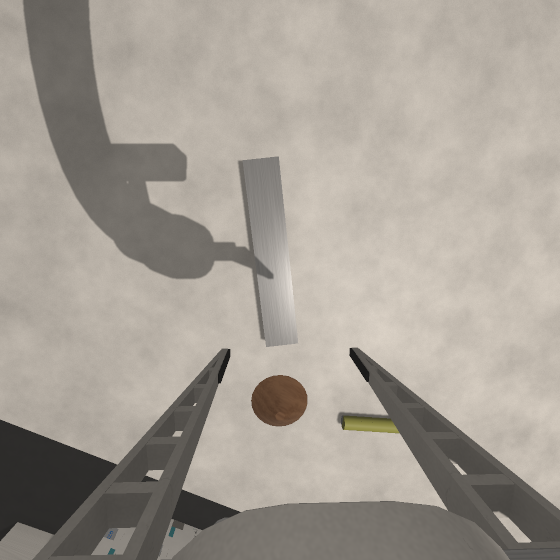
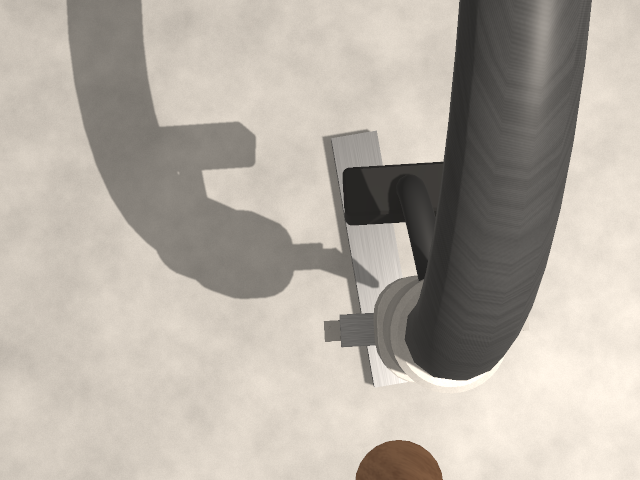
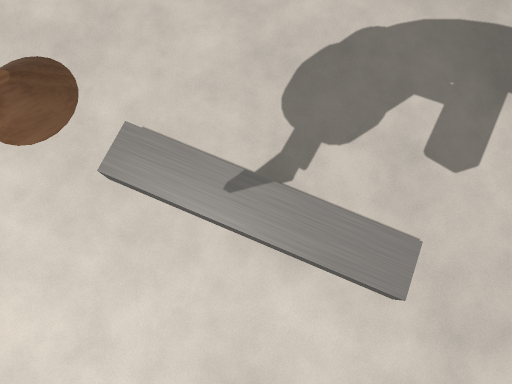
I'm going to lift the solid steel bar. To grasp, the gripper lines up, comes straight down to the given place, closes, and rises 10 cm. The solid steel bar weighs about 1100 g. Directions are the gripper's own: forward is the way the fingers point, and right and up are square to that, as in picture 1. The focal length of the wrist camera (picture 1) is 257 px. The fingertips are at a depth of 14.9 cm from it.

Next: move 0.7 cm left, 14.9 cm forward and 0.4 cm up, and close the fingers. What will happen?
It swings in the fingers, since they grip too far from its center of mass.
